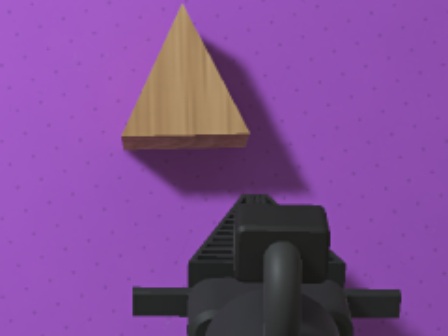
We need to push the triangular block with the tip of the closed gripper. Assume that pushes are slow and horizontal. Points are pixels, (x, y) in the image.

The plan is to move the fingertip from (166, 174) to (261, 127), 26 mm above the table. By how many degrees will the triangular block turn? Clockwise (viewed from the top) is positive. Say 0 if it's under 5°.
-17
